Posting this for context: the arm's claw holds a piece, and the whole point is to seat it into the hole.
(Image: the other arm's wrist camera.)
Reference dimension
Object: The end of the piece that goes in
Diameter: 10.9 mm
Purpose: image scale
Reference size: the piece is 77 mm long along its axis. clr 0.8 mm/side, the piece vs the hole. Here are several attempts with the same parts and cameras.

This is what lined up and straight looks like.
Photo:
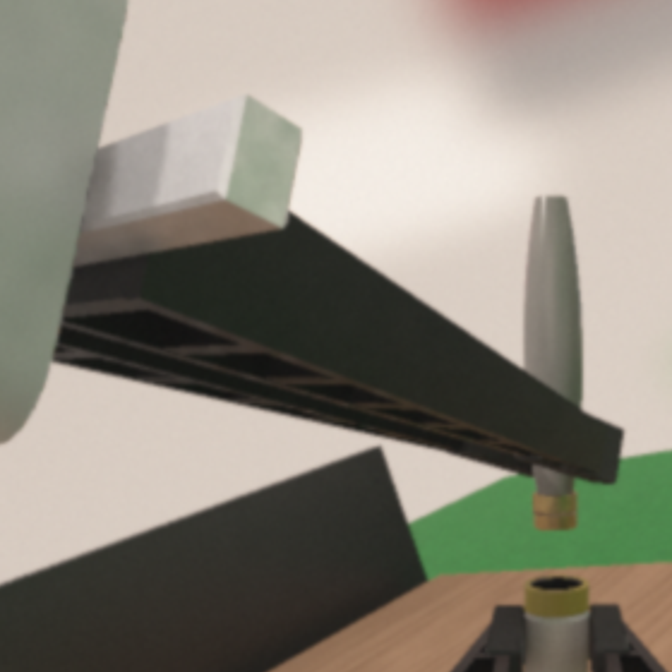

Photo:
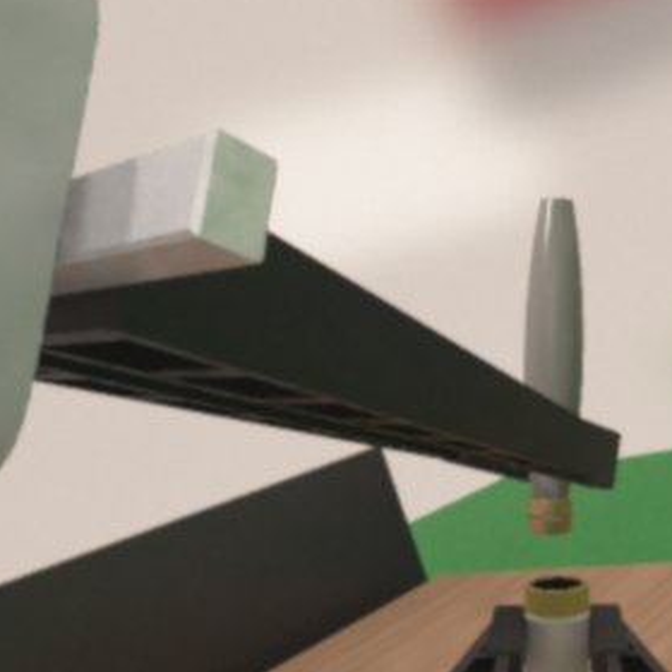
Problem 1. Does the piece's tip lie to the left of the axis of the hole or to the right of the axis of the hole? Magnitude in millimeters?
1.5 mm left
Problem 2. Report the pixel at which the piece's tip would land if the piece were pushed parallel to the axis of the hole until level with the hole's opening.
(550, 585)
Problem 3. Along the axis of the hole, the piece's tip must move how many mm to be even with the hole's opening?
13.8 mm

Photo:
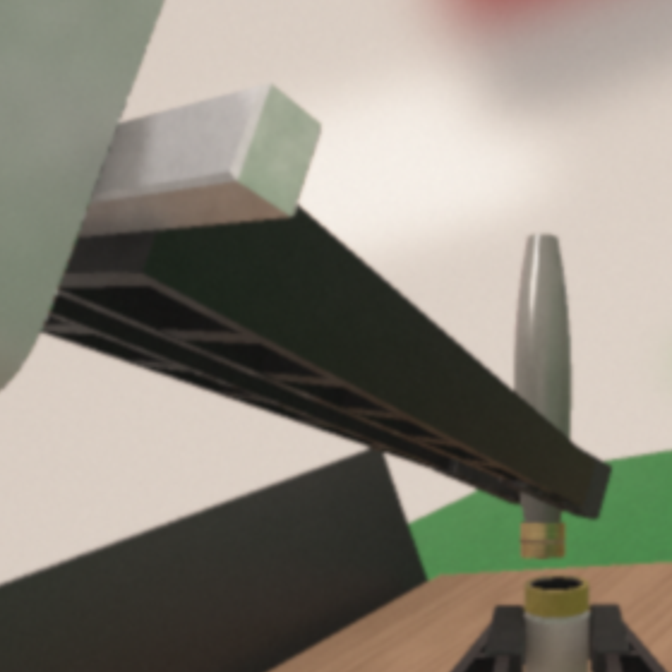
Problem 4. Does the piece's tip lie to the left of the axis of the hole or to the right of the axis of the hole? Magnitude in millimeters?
3.3 mm left
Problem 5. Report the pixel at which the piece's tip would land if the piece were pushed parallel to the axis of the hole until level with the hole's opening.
(543, 587)
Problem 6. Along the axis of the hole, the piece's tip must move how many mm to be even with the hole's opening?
7.7 mm

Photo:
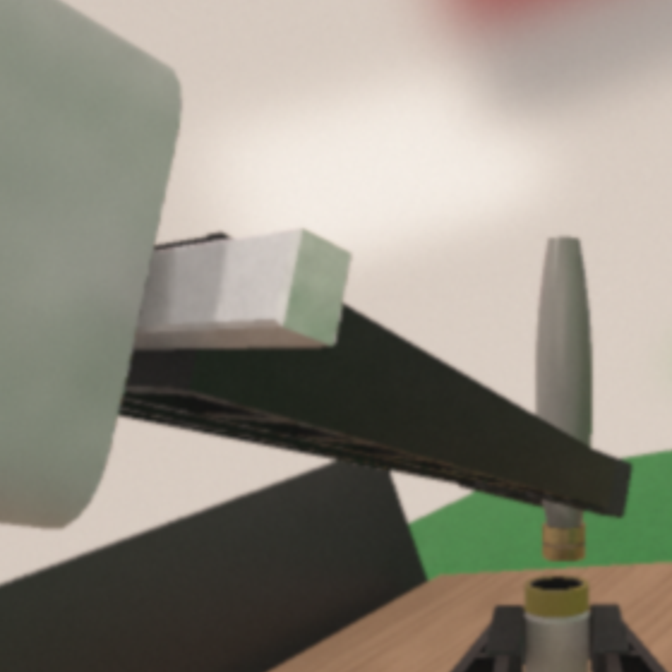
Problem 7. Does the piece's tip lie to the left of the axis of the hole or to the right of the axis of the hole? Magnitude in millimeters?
2.1 mm right
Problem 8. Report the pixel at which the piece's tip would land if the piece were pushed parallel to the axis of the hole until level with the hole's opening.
(564, 579)
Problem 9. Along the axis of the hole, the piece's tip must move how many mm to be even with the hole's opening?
5.9 mm

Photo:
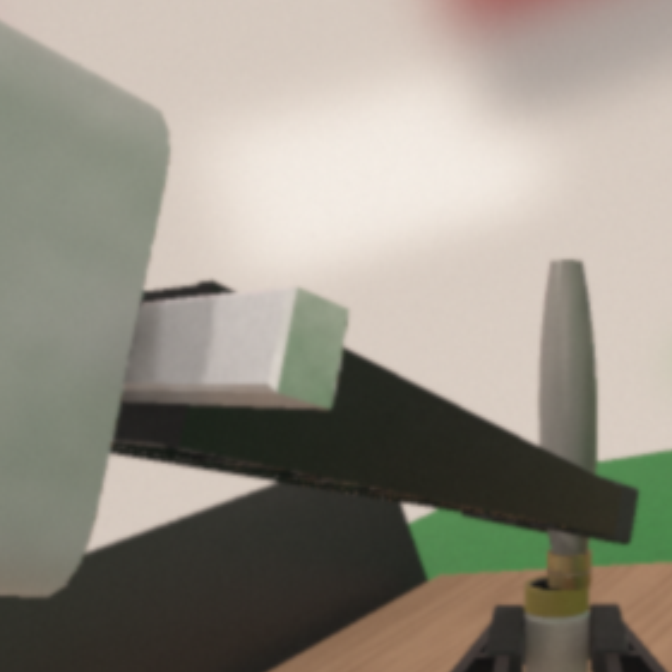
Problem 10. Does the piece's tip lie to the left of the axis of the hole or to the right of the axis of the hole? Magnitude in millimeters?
3.3 mm right
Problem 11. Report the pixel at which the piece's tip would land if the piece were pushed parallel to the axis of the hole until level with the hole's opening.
(569, 585)
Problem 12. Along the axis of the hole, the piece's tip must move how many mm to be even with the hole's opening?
0.2 mm
